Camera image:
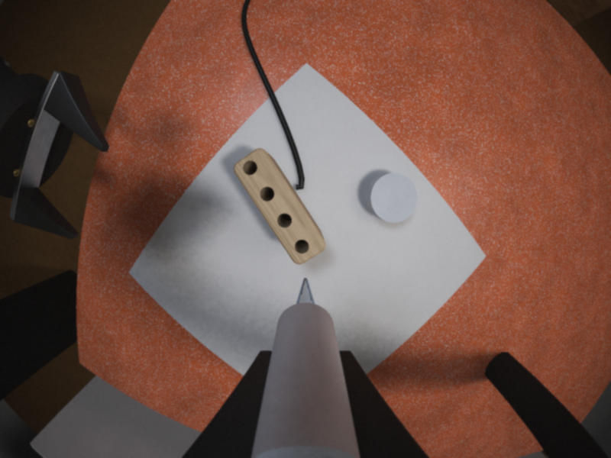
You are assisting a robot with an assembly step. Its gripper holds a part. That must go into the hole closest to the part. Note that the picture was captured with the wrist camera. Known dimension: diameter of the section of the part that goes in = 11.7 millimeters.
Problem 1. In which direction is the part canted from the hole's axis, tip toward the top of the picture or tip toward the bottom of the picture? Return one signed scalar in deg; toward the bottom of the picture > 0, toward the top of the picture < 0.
0.0
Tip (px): [305, 279]
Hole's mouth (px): [301, 246]
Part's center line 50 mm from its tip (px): [305, 323]
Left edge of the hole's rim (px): [294, 246]
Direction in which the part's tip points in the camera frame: [0.00, -0.15, 0.99]
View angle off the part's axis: 19.5 deg
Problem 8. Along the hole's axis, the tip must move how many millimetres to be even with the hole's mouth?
Hard to tell from nearly end-on: about 84 to 108 mm. A side view would settle it.
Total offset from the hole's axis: 3.2 mm
